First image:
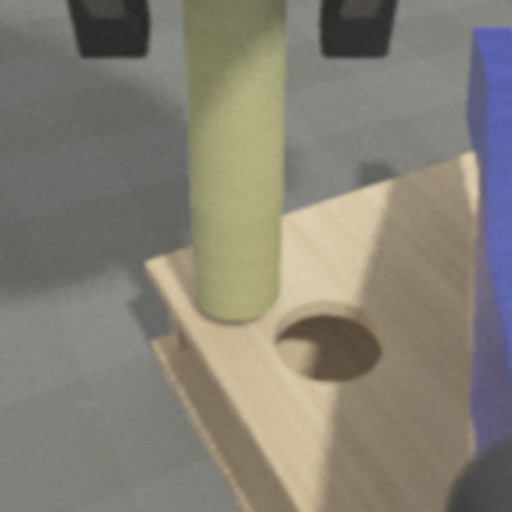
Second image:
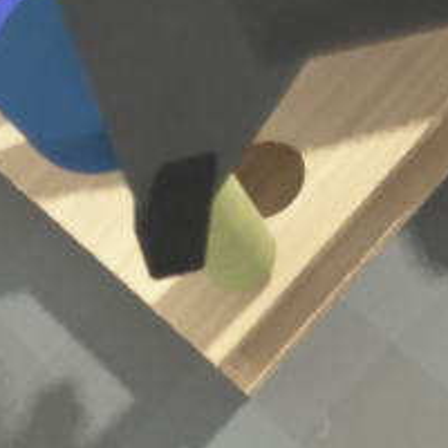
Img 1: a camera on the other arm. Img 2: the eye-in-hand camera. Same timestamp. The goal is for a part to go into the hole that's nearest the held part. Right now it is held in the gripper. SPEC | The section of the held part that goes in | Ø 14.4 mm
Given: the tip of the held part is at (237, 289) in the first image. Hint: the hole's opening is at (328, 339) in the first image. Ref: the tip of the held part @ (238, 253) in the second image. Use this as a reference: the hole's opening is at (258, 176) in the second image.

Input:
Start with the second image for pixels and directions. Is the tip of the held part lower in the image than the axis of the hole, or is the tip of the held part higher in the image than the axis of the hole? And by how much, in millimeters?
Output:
lower, 16.6 mm
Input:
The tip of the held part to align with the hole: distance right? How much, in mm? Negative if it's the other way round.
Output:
3.7
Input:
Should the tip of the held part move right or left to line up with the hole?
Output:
right
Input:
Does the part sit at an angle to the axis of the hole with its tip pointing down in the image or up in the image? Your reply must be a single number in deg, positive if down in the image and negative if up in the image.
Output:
0
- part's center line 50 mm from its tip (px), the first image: (234, 21)
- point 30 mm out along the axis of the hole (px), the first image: (337, 190)
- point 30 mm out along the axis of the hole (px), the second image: (211, 100)
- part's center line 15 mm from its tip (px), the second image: (213, 222)
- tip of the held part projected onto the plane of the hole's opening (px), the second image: (243, 260)
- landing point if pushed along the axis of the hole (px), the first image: (238, 304)
